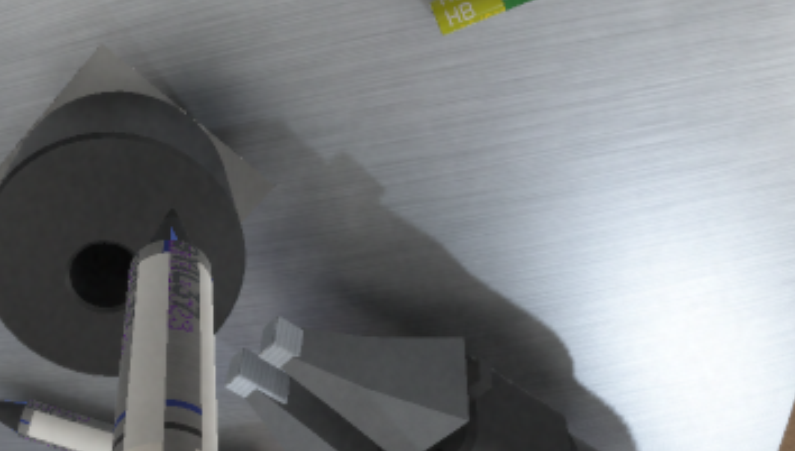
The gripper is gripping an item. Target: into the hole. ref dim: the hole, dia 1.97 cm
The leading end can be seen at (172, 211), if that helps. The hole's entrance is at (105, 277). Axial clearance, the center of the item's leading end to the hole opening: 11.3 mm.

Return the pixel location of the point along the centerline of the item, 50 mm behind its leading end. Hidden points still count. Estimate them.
(168, 350)
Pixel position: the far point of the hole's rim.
(104, 309)
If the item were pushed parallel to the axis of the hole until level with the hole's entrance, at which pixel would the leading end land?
(171, 196)
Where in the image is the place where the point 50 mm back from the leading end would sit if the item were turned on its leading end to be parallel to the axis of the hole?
(178, 304)
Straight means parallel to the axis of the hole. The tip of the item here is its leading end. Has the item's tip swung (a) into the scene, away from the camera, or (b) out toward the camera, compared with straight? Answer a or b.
b
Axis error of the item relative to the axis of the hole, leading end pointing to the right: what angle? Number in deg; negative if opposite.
1
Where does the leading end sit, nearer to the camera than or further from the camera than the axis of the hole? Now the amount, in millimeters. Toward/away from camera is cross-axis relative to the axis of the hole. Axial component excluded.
nearer, 24.2 mm
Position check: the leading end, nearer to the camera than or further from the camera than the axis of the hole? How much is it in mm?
nearer, 24.2 mm
